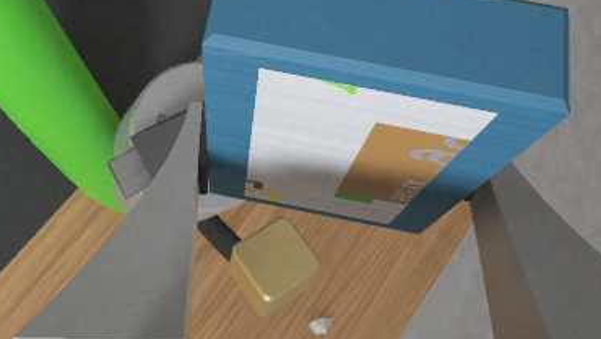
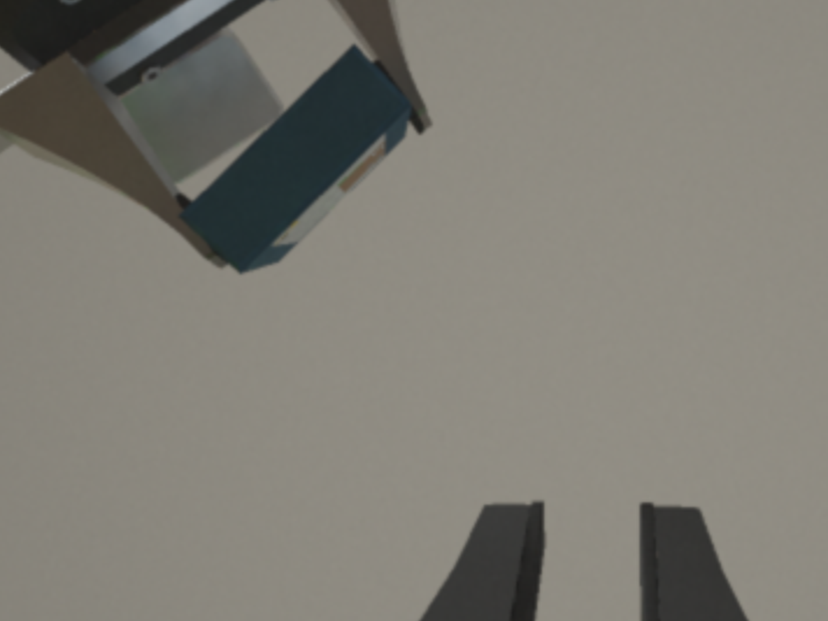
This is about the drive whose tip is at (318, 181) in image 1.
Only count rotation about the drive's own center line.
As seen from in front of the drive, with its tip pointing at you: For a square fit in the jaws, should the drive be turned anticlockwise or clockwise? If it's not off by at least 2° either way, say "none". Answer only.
Clockwise
